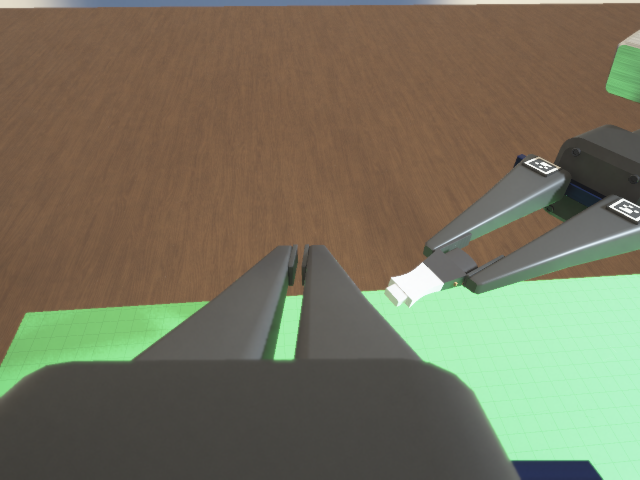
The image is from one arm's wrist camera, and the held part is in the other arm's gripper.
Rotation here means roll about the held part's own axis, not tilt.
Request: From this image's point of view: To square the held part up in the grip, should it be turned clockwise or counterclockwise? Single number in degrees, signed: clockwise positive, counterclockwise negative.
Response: -8.2
